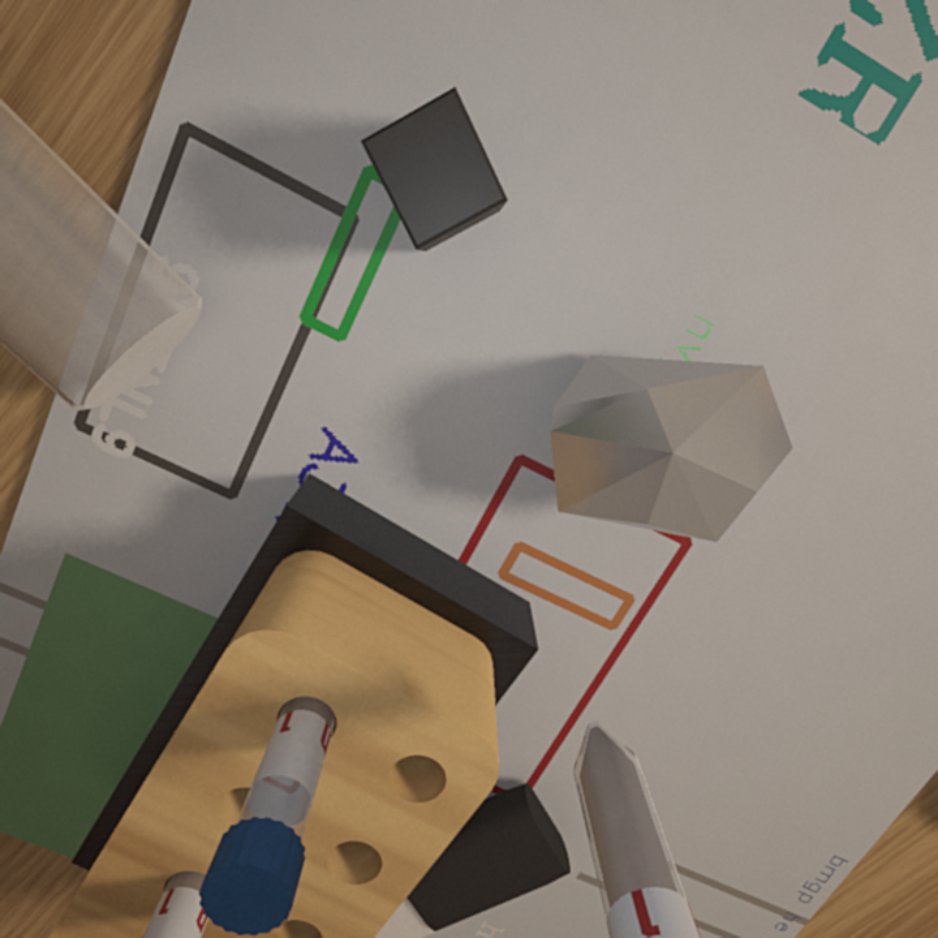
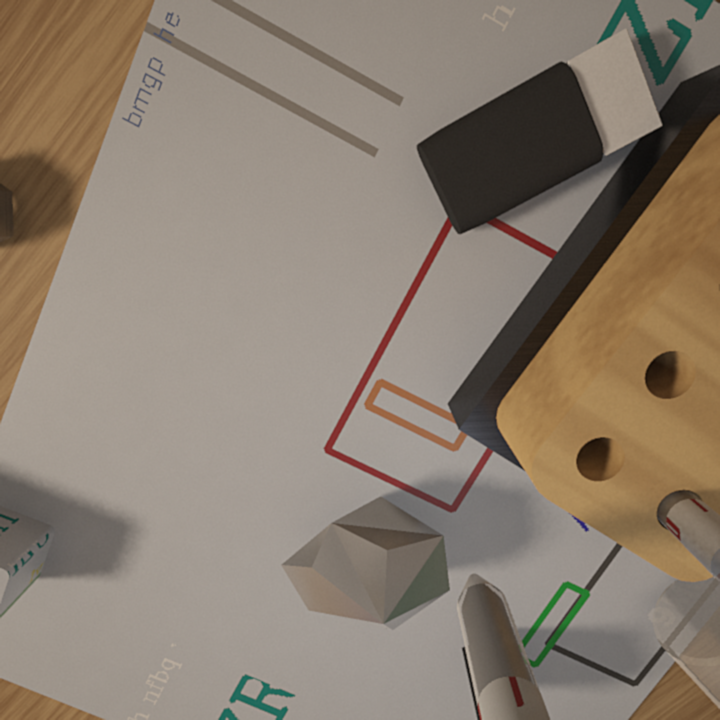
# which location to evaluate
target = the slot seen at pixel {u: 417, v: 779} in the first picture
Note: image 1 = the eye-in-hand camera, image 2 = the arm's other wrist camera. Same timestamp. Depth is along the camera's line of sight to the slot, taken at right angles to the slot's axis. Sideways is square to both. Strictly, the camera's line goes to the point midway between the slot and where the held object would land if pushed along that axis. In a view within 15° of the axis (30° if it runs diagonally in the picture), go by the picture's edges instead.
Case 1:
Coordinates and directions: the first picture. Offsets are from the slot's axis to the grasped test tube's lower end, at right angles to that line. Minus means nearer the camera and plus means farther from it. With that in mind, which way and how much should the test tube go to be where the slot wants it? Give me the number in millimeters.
+16.2 mm
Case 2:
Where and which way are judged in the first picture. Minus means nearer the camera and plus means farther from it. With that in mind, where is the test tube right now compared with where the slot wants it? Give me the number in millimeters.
-16.2 mm
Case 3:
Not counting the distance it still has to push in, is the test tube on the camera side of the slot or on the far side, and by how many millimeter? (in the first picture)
On the camera side, 16.2 mm.
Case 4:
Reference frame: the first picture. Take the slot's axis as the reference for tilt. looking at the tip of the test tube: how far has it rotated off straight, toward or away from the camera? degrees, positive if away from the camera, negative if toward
-3°
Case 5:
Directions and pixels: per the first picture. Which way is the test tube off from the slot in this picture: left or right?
right
